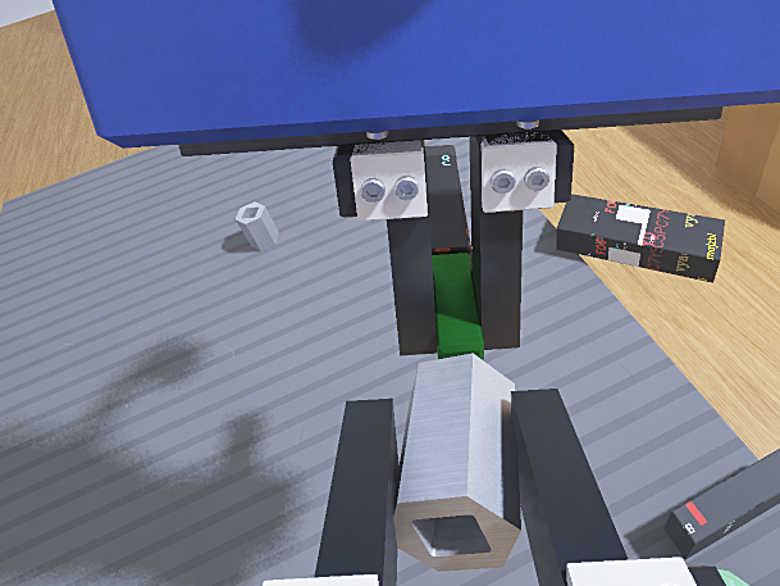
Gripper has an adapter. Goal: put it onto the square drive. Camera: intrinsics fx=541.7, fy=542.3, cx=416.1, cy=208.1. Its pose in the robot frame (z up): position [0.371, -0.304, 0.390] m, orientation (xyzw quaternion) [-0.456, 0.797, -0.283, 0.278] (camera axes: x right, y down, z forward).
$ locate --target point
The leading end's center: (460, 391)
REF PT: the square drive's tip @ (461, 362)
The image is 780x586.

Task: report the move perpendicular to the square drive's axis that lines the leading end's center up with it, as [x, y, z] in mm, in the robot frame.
[-0.6, -0.7, -3.3]
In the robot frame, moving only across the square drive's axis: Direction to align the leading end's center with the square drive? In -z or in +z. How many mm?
3 mm -z
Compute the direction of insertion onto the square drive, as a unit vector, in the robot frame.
[0.92, -0.39, -0.07]
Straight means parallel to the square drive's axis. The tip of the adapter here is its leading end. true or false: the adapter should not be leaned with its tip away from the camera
true
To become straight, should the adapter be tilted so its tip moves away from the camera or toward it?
It should be tilted so its tip moves toward the camera.
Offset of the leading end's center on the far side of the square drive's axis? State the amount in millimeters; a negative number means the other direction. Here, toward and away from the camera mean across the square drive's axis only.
-3
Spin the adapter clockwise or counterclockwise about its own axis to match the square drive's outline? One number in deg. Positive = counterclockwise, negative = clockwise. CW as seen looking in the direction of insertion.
-17
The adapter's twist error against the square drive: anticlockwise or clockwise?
The twist error is anticlockwise.
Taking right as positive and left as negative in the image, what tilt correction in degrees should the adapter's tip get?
-8°
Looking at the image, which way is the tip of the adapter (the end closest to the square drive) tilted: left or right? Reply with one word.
right
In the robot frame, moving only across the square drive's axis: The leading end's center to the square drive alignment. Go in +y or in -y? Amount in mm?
1 mm -y
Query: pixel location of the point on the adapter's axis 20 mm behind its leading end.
(456, 461)
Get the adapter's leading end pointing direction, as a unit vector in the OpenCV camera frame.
[0.12, -0.50, 0.86]
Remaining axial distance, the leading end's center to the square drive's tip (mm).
11 mm
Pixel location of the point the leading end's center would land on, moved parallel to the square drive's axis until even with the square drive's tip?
(456, 356)
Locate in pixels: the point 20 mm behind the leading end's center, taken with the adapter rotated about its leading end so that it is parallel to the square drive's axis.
(469, 469)
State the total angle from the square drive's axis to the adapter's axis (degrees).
13
